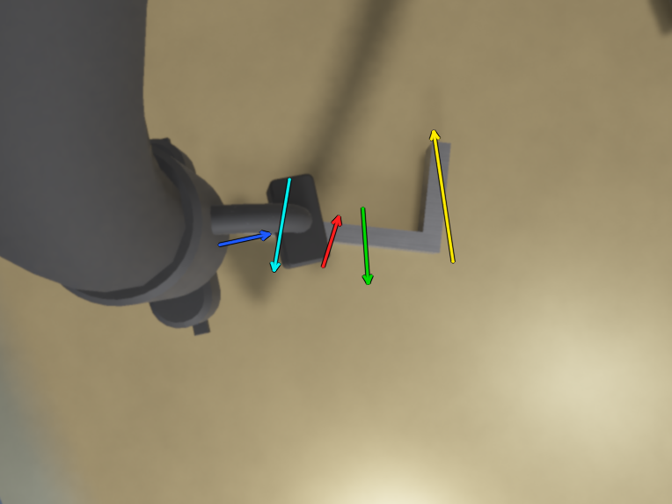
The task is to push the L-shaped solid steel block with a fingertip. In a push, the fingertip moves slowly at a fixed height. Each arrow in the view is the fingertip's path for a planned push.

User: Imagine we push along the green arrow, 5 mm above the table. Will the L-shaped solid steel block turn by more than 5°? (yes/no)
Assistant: no
